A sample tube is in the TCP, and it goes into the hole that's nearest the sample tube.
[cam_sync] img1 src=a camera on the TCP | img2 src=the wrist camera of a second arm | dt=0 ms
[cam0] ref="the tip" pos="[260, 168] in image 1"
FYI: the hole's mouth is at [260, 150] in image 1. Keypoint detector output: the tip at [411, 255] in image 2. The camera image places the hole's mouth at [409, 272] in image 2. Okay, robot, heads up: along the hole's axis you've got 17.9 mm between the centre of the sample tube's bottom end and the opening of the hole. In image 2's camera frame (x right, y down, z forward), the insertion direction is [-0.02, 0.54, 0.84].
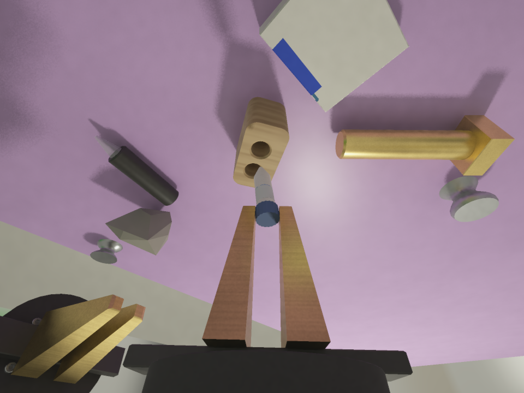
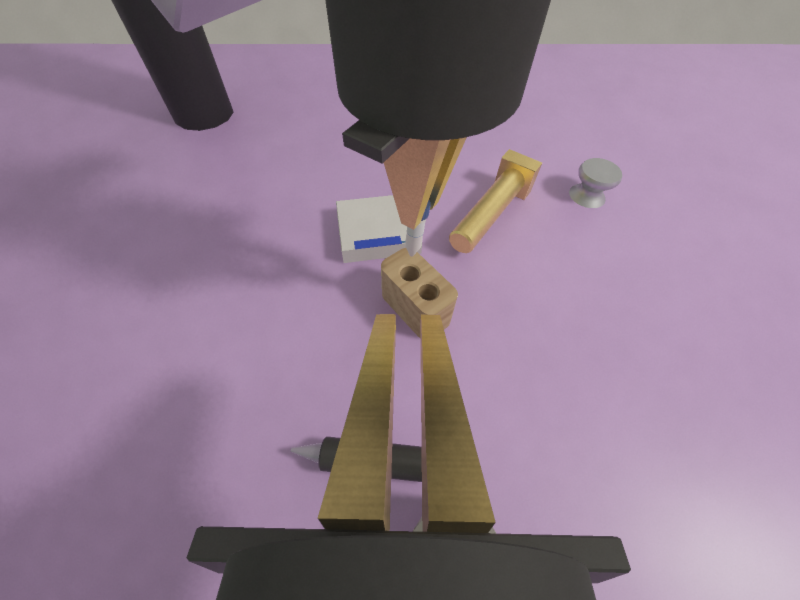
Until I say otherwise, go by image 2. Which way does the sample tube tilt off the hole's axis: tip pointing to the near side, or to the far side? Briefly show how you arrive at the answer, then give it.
If it were straight, the sample tube would be seen about 40° from end-on
It's seen about 44° from end-on
Its back end leans 44 - 40 = 4° to the far side, so its tip points to the near side
Answer: Near side

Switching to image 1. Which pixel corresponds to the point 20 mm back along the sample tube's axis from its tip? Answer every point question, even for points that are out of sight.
[264, 191]

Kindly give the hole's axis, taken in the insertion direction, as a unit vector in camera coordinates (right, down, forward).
[0.00, -0.72, 0.69]

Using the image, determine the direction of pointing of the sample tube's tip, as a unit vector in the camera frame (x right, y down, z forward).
[-0.09, -0.72, 0.68]

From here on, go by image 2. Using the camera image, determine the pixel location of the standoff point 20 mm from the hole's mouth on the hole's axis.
[411, 252]

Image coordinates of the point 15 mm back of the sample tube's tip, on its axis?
[414, 237]

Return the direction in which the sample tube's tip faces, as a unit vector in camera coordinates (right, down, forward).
[-0.08, 0.60, 0.80]

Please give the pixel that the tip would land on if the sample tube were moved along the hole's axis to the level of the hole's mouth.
[410, 272]

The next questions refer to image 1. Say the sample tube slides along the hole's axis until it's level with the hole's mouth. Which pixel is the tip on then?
[260, 150]
